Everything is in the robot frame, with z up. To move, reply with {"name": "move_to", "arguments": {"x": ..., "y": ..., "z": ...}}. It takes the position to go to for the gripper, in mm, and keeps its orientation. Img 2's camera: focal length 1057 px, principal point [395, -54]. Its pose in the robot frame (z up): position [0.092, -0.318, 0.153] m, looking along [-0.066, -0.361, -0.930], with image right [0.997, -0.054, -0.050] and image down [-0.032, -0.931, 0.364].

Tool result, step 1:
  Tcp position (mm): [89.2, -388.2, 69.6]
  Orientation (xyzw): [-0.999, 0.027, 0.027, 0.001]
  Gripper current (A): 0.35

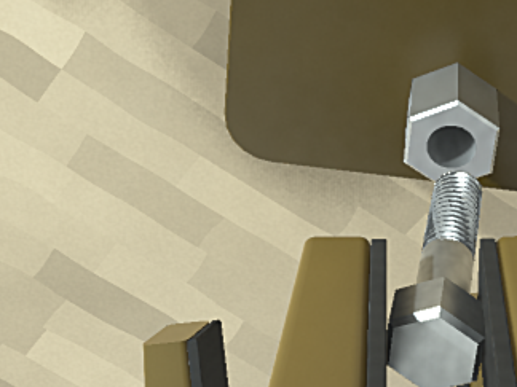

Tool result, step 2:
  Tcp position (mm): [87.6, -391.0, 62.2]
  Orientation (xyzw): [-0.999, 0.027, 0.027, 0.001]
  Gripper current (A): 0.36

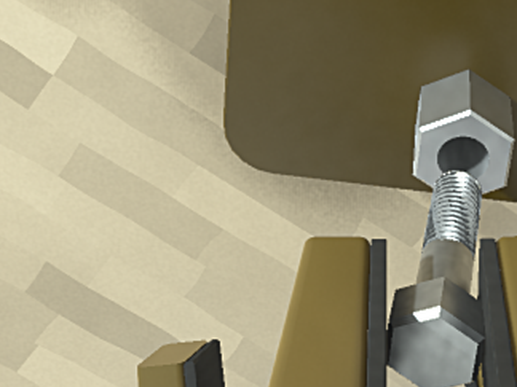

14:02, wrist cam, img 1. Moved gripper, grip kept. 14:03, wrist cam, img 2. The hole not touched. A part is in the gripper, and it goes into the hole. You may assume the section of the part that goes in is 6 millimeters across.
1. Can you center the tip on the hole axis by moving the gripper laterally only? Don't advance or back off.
{"name": "move_to", "arguments": {"x": 88.3, "y": -392.3, "z": 62.2}}
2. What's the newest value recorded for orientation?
[-0.999, 0.027, 0.027, 0.001]
